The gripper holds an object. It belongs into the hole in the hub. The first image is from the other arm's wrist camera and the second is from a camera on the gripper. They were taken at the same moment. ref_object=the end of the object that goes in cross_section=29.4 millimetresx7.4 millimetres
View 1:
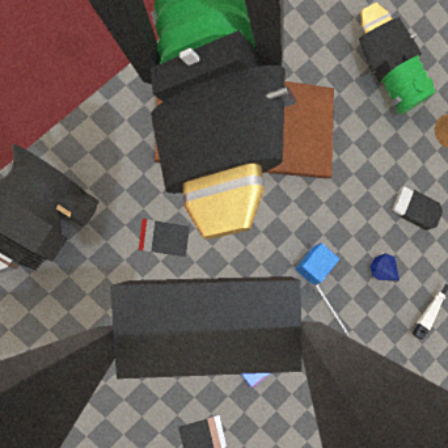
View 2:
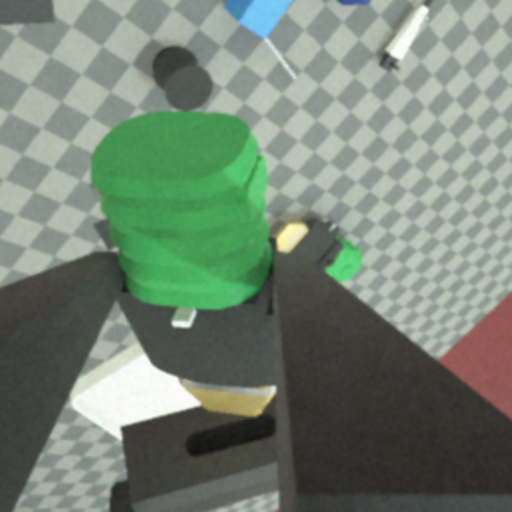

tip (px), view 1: [226, 233]
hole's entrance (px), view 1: [223, 280]
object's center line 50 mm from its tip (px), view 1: [213, 90]
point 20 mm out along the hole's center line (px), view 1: [221, 218]
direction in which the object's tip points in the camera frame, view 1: [0.09, 0.99, -0.09]
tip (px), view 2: [232, 407]
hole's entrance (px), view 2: [232, 434]
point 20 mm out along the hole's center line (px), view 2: [229, 409]
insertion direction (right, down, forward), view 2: [-0.03, 0.62, 0.78]
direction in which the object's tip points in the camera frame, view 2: [0.09, 0.77, 0.63]
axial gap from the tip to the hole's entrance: 15.1 mm
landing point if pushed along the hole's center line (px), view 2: [234, 426]
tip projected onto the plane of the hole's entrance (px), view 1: [227, 279]
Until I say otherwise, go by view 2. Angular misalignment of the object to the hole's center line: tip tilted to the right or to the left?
right
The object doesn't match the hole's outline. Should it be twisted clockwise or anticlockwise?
anticlockwise
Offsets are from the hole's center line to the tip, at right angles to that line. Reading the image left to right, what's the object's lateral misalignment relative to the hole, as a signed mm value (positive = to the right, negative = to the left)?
+0.9 mm
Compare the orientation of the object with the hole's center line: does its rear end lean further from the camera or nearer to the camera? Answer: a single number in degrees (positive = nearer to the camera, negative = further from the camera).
-13
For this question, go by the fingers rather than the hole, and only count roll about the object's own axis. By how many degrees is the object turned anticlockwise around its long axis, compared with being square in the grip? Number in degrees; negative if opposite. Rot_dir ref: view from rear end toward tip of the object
-13
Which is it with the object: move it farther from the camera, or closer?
Move it closer to the camera, 2.6 mm.
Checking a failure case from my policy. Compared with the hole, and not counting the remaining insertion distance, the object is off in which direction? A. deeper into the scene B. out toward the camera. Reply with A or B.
A
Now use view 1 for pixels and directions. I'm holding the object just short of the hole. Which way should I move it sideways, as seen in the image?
Left.
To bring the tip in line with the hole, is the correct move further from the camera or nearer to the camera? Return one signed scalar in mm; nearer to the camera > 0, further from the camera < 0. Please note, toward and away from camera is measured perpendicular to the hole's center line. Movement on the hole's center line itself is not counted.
+2.4
